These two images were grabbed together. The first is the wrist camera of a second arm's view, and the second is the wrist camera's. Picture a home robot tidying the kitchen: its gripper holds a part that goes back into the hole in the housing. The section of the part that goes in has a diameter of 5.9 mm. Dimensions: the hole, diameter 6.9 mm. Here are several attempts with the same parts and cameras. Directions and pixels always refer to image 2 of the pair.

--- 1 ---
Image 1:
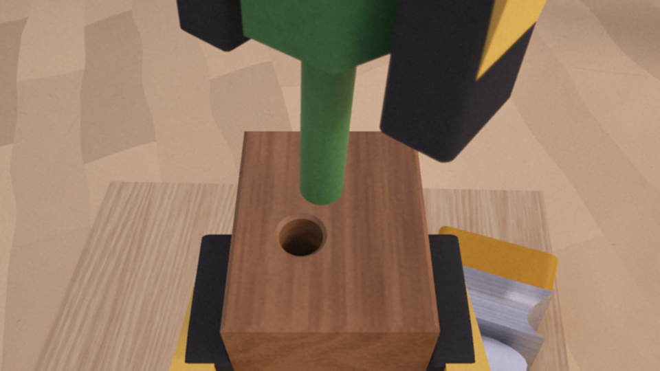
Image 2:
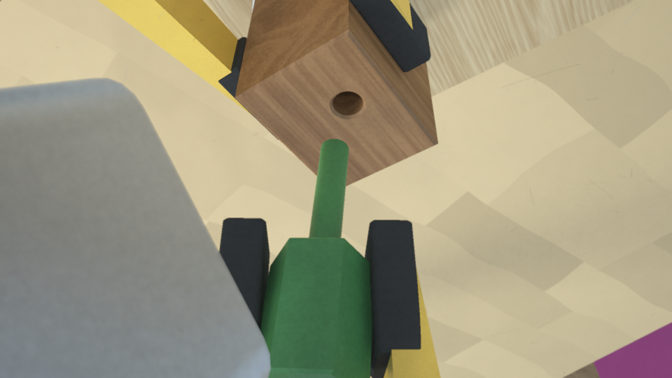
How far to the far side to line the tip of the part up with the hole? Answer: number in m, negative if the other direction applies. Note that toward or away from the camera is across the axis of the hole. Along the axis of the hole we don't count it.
-0.0018

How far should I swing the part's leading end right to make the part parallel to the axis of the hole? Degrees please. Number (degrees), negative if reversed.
-4

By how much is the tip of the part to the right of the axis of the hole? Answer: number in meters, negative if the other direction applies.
-0.0026

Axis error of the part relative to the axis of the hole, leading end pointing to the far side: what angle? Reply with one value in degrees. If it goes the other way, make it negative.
0
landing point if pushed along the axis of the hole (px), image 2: [336, 111]

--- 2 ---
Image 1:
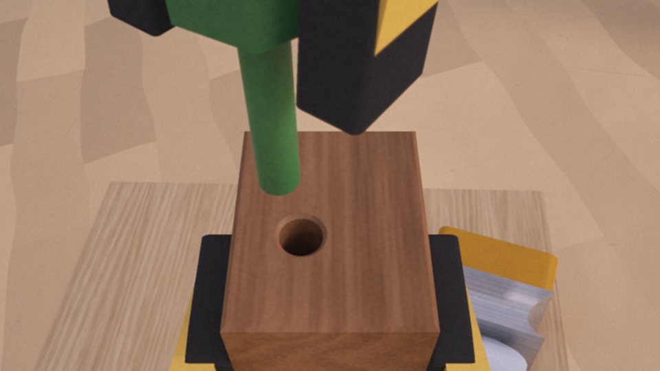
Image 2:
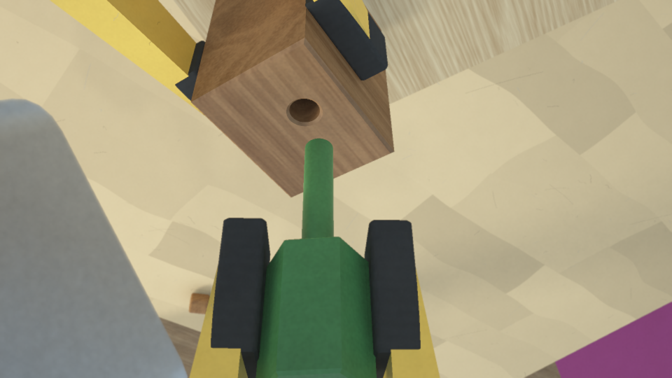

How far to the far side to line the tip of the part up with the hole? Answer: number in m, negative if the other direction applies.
-0.0002

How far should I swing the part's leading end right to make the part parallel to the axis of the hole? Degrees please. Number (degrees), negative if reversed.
0

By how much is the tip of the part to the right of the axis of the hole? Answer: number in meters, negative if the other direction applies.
0.0034

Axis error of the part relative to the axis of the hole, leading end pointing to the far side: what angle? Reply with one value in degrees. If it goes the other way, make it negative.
0
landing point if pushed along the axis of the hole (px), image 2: [319, 113]

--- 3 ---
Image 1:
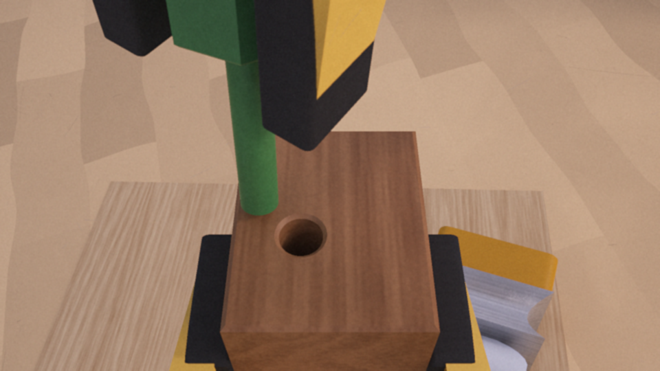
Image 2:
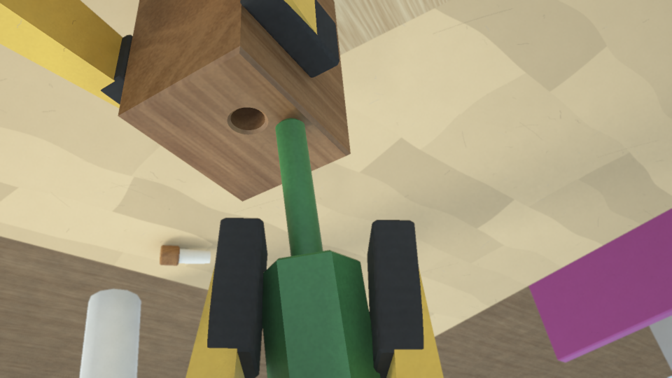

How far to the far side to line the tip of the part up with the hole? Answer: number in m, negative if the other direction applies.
-0.0001

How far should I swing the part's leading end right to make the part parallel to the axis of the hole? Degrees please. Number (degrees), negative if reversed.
5

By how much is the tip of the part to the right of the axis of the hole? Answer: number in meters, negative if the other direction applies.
0.0083

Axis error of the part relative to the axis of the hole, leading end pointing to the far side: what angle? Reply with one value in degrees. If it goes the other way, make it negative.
-9
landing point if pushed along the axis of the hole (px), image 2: [289, 121]

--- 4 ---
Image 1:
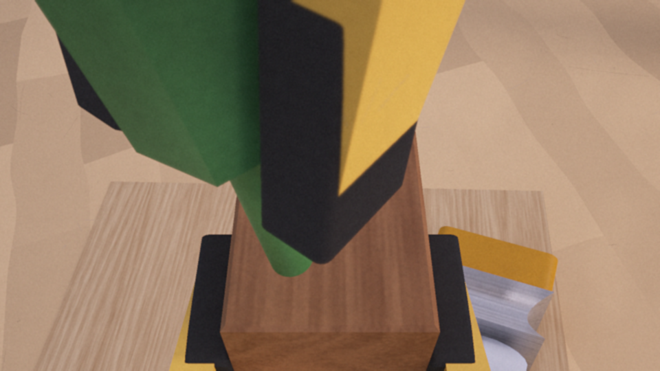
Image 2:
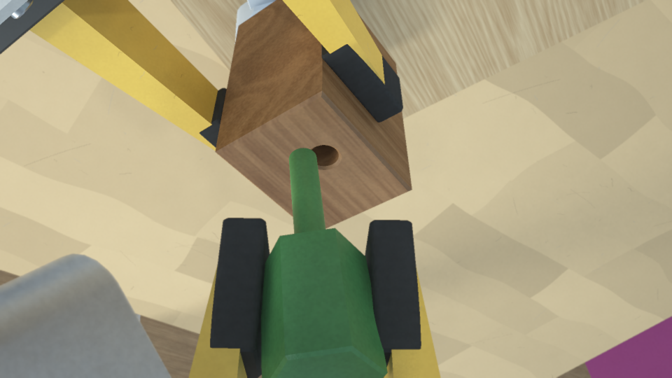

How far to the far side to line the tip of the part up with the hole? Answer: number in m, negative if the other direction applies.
0.0070

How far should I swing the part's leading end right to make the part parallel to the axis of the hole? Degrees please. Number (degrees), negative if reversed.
5

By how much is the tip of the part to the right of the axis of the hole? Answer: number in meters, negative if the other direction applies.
-0.0048

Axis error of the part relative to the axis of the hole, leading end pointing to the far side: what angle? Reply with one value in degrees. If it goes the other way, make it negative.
7
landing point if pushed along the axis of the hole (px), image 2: [303, 134]

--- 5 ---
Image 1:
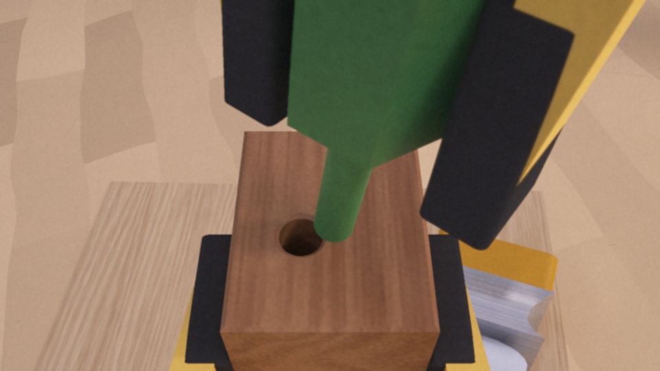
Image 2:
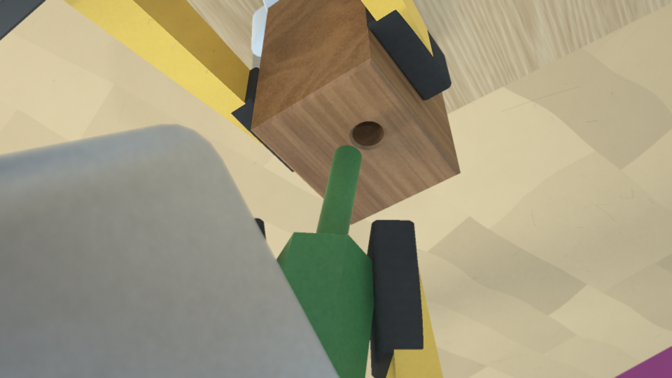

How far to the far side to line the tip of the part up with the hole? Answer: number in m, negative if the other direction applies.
-0.0022

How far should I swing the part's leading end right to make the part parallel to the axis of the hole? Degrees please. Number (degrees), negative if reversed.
-9

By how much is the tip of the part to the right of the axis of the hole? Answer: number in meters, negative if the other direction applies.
-0.0044

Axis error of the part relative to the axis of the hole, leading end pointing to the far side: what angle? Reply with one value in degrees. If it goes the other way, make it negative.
3
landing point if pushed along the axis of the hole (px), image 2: [348, 144]

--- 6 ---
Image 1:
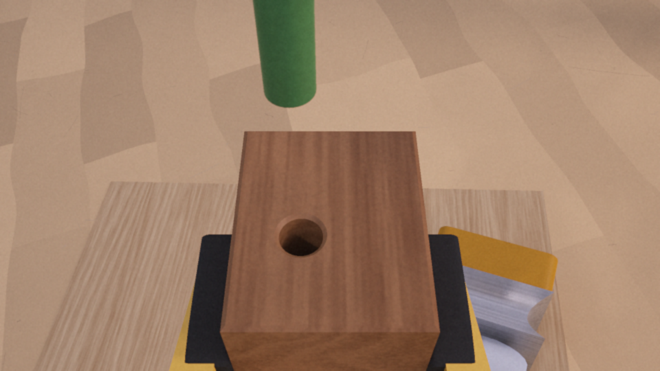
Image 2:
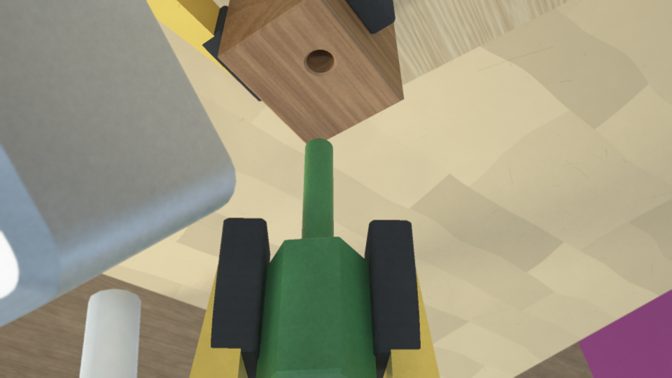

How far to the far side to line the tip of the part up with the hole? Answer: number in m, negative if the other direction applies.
0.0000

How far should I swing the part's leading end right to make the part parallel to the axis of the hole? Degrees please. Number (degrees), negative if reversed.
0

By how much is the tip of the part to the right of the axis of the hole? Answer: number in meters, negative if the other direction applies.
0.0000

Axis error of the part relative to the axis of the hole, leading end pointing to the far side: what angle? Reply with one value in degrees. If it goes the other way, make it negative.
0
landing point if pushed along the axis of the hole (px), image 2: [320, 62]
